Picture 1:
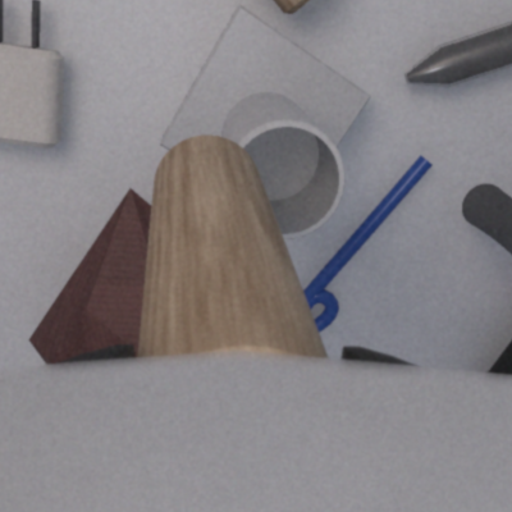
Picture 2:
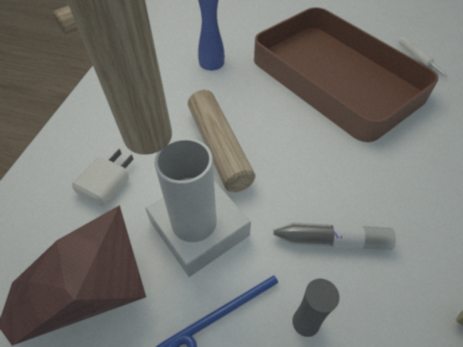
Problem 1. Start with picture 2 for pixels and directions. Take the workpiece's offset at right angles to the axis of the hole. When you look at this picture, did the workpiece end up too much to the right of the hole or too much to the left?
left
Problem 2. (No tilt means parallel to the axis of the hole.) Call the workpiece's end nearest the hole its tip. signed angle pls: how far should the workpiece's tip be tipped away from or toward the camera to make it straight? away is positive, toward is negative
-5.2°
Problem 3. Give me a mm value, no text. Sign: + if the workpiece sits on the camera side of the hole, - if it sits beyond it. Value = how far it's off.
-13.1
